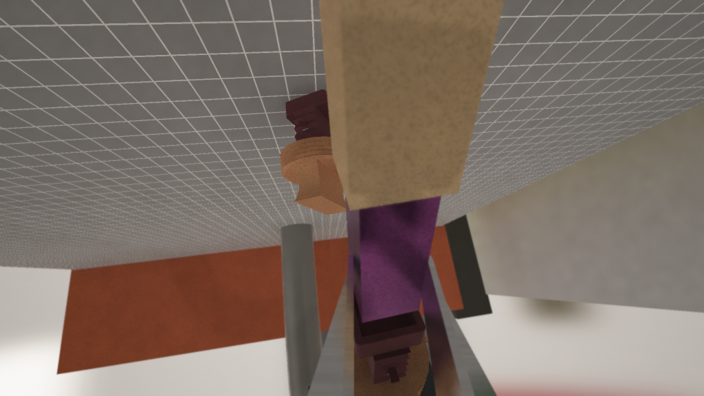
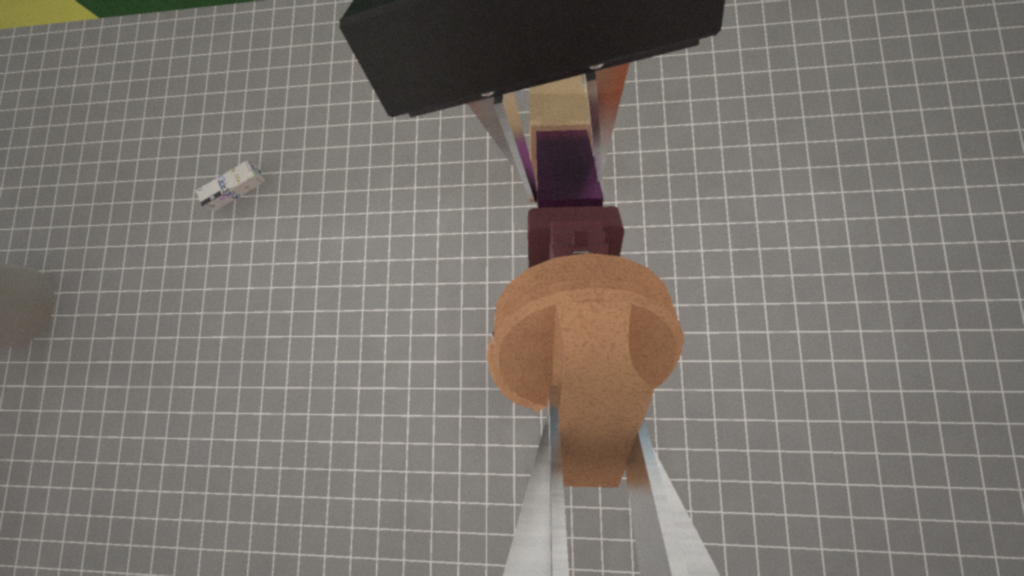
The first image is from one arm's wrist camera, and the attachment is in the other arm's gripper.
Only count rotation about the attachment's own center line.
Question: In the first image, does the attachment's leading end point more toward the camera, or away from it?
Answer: Toward
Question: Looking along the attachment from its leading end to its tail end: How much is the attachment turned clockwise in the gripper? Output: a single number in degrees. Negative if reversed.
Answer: 0
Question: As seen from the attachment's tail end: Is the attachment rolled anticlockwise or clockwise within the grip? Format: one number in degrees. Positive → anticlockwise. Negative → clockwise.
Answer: 0
